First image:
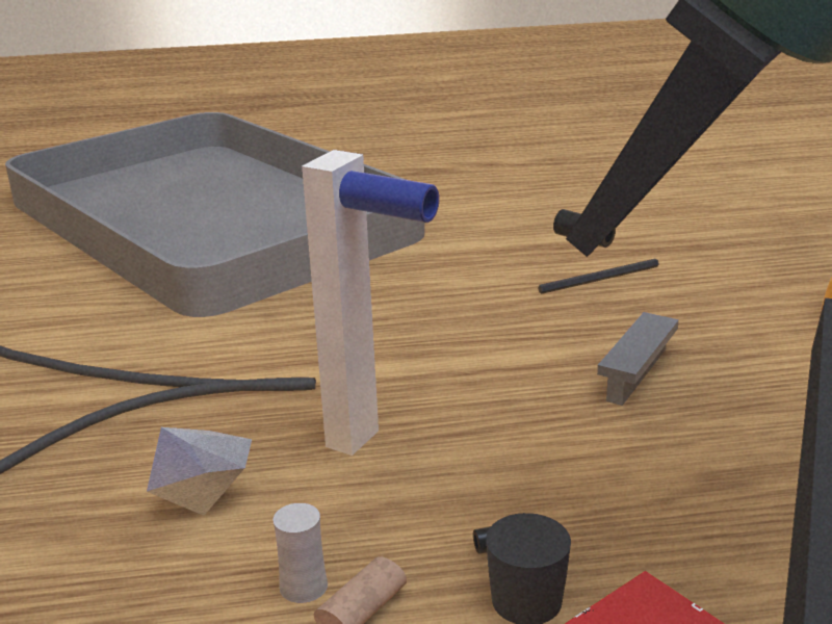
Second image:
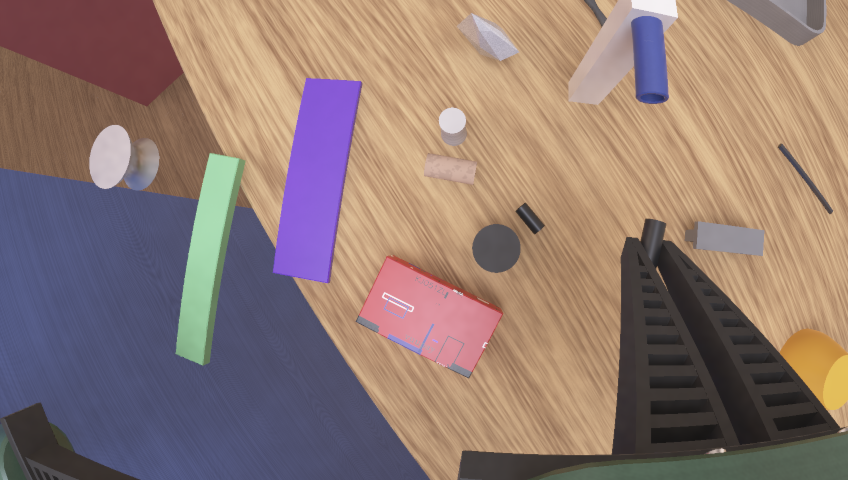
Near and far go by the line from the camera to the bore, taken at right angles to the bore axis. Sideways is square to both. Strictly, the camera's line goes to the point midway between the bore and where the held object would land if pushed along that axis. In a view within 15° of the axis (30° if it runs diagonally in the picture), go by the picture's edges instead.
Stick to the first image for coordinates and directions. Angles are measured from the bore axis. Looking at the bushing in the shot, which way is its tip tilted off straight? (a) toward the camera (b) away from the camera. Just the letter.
b

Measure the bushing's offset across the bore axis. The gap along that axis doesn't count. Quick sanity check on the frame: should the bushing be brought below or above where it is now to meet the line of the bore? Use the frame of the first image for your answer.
Below

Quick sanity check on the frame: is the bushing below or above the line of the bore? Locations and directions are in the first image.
Above

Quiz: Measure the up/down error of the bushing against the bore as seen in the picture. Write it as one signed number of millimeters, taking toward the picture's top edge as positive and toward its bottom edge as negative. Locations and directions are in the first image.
+1.6 mm

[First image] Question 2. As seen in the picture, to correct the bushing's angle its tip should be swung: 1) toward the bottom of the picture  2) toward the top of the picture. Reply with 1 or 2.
1

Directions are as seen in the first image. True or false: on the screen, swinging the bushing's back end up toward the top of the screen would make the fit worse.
False
